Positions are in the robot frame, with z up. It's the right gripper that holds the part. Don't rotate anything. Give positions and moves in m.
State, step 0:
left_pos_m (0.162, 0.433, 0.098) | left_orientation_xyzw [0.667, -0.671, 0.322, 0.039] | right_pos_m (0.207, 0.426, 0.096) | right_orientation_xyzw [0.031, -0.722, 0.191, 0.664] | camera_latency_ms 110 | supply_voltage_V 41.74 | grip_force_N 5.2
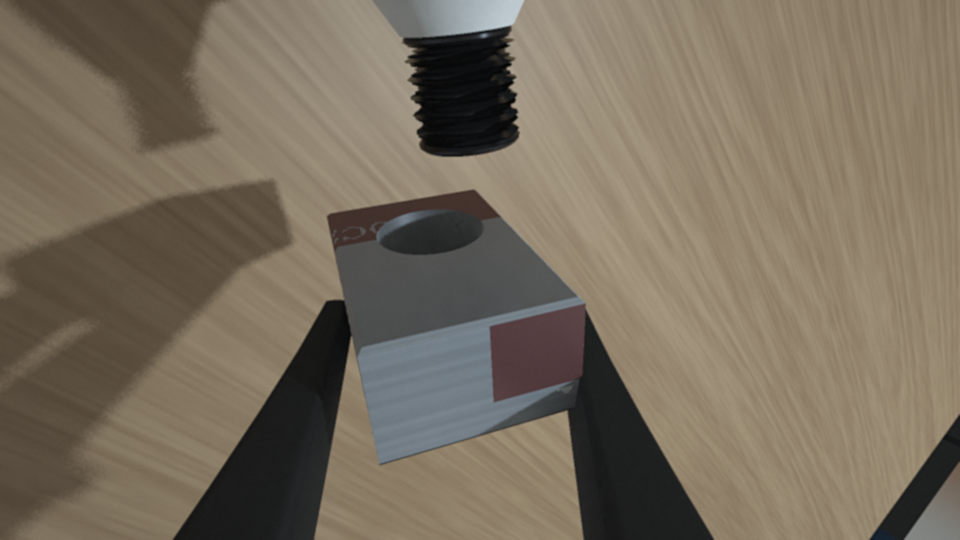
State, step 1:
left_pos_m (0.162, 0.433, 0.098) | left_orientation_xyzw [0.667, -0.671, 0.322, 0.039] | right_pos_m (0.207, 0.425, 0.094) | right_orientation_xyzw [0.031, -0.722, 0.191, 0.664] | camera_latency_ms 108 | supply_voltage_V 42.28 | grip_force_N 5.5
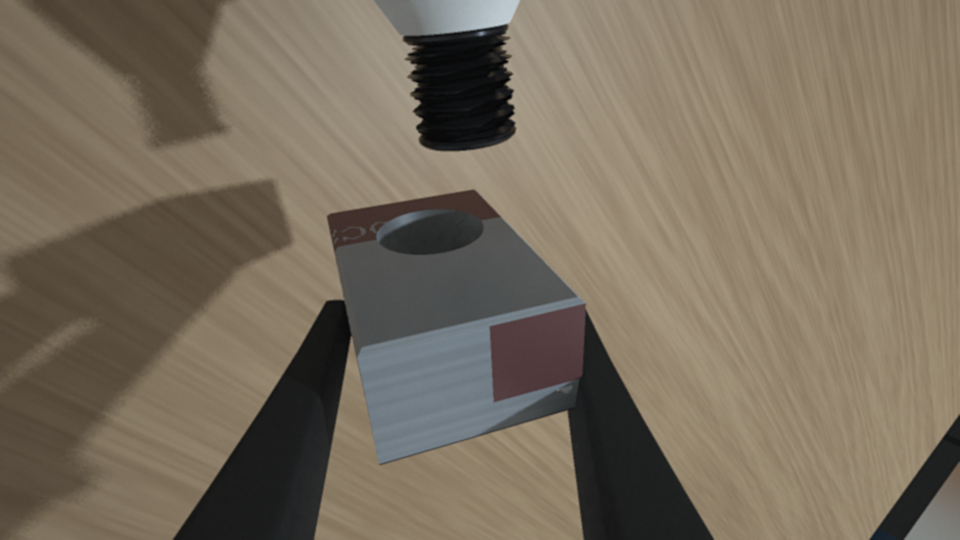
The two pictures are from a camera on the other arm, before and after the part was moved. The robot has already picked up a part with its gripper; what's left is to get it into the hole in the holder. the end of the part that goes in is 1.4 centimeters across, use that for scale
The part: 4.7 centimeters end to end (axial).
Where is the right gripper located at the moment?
(0.207, 0.425, 0.094)

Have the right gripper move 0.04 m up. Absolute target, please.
(0.207, 0.425, 0.134)
